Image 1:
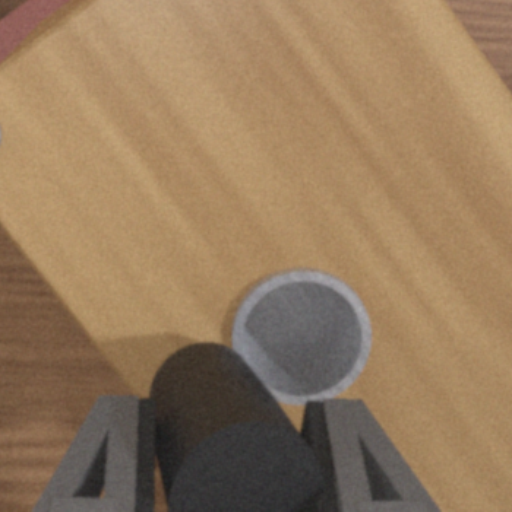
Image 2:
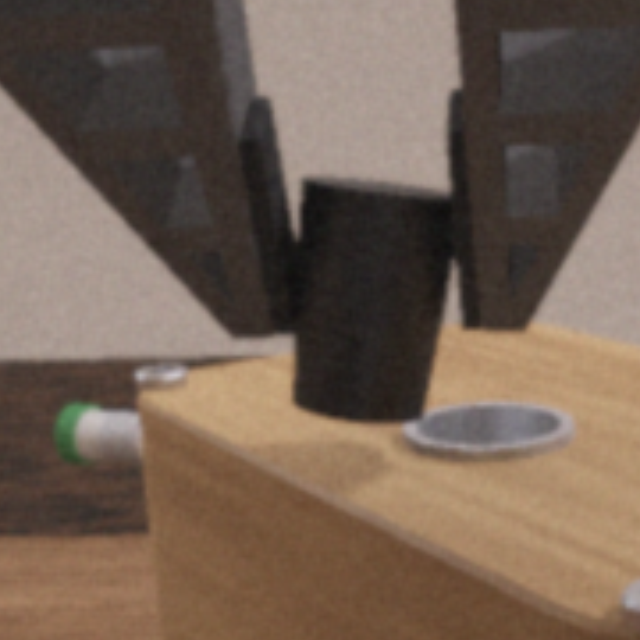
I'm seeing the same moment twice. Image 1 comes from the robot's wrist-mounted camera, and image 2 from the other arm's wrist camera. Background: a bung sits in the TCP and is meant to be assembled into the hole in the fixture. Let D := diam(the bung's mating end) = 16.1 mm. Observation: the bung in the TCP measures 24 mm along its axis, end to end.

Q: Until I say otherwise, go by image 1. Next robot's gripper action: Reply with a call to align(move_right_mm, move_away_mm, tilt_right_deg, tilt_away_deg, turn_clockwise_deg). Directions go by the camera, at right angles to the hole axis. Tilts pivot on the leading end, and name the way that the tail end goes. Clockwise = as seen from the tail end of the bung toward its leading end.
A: align(14.5, -2.9, -10, 1, 0)
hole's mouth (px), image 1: (302, 338)
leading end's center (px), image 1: (202, 394)
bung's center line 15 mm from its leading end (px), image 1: (228, 456)
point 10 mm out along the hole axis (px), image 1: (314, 376)
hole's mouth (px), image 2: (488, 424)
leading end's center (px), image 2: (358, 408)
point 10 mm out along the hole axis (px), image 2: (485, 336)
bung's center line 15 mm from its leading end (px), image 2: (373, 269)
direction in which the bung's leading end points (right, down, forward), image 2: [-0.12, 0.97, 0.20]
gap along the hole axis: 4 mm
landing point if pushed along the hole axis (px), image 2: (360, 442)
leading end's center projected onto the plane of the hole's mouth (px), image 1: (200, 379)
